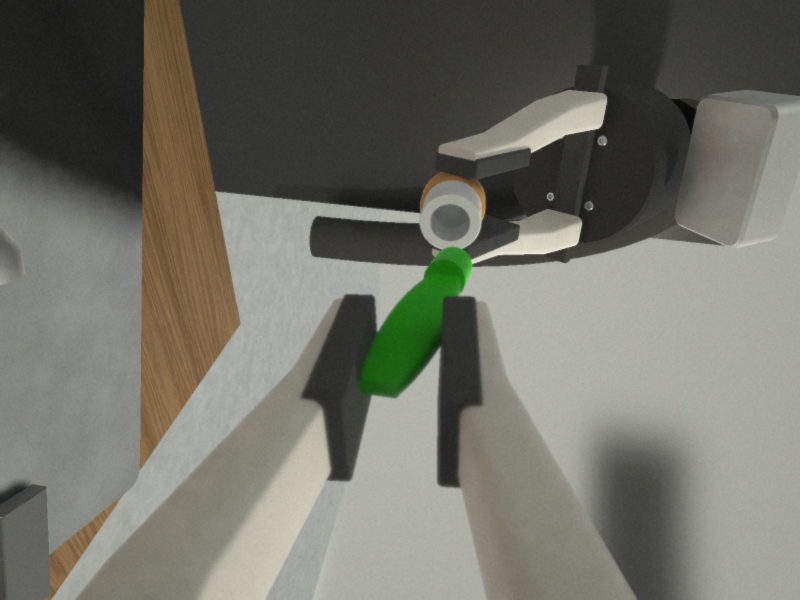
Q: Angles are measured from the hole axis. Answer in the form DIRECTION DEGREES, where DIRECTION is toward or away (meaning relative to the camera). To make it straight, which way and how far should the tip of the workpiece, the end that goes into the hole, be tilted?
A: toward 10
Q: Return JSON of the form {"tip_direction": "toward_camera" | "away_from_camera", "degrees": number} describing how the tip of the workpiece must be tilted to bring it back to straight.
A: {"tip_direction": "toward_camera", "degrees": 10}
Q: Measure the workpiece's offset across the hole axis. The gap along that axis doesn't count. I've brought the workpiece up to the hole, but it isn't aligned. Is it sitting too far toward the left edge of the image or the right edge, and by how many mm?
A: The right edge, 3.2 mm
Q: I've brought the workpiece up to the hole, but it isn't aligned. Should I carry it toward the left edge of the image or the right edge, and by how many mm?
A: The left edge, 3.2 mm
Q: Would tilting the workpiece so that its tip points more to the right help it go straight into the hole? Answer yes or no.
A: no
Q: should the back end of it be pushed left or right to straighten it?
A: right
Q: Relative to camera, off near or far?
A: Far
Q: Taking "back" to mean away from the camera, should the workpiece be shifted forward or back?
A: forward
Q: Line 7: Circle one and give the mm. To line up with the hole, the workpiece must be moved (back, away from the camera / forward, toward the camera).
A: Forward, toward the camera, 5.1 mm
